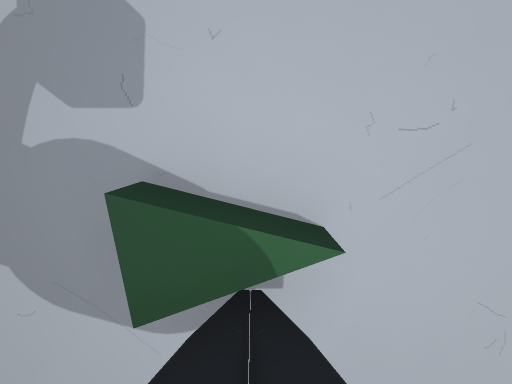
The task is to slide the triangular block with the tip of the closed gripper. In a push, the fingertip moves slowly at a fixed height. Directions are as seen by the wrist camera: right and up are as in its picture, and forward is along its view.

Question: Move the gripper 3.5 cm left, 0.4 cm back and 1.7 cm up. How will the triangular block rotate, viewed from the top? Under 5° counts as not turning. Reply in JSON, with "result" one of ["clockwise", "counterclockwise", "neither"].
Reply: {"result": "clockwise"}
